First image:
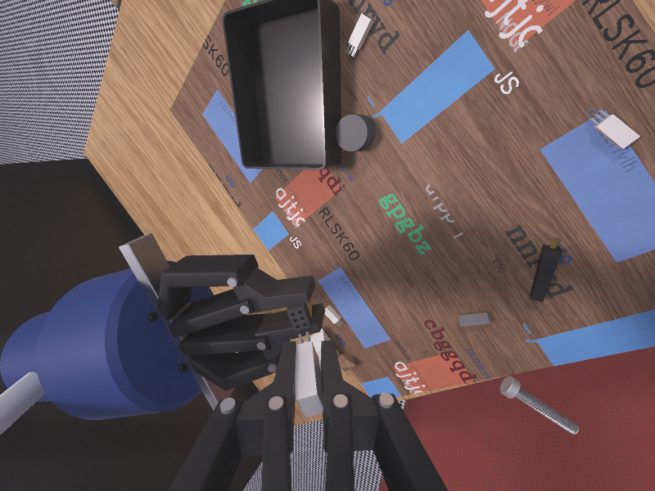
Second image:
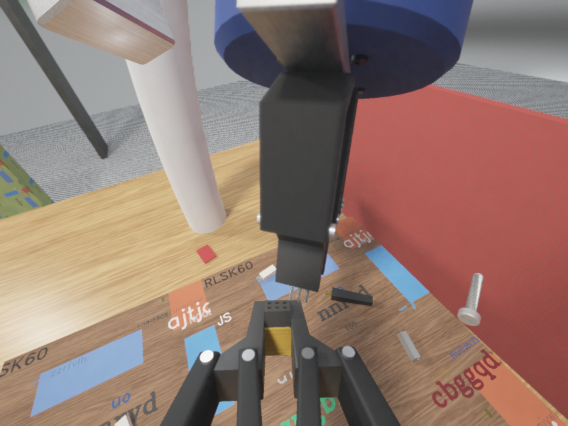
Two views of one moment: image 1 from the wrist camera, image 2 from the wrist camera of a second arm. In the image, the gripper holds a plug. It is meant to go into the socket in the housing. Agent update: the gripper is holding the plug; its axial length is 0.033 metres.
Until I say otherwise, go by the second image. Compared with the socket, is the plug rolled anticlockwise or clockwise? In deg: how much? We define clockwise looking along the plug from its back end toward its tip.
1 deg clockwise

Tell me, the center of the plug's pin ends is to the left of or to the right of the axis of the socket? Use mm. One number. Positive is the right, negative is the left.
9.3

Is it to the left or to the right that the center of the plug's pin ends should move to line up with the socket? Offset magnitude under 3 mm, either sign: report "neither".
Left

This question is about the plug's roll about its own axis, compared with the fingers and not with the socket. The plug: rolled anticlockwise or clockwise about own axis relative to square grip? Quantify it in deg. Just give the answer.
17 deg anticlockwise

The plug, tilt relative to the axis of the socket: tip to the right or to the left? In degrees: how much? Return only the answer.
9 deg left

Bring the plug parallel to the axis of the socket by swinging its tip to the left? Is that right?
No

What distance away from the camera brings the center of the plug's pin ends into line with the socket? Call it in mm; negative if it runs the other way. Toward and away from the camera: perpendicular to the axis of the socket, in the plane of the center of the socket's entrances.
-0.7
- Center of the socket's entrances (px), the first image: (299, 319)
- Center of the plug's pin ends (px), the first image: (305, 339)
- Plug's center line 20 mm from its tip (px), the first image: (308, 375)
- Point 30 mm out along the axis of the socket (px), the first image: (294, 365)
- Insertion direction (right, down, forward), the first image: [-0.03, -0.32, 0.95]
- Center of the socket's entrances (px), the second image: (277, 304)
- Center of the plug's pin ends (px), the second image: (297, 299)
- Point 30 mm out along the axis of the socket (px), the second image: (276, 242)
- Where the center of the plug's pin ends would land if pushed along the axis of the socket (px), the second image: (297, 304)
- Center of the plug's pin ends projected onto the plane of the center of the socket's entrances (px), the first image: (305, 335)

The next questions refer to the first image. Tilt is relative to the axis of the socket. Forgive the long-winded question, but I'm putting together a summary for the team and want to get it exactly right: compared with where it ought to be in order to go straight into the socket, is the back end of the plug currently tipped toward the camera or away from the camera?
Away
